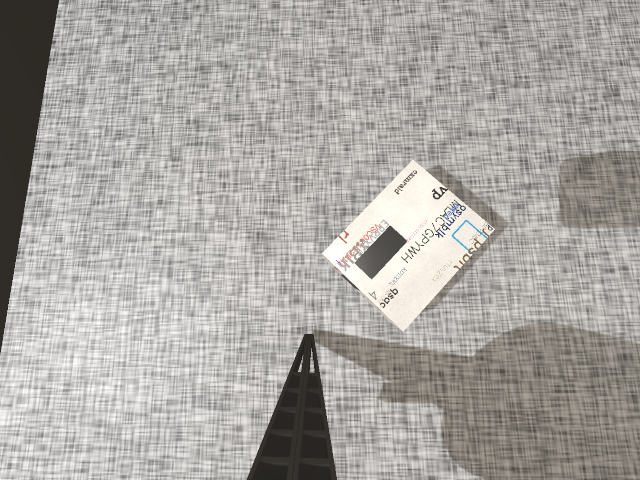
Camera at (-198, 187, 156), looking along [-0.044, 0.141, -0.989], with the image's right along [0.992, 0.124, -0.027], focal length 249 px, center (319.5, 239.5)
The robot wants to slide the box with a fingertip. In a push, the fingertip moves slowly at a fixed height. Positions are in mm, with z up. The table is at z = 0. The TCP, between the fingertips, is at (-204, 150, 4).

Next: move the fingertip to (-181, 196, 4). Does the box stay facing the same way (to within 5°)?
No.

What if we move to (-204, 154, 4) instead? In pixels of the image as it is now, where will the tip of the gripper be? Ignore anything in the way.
(309, 331)
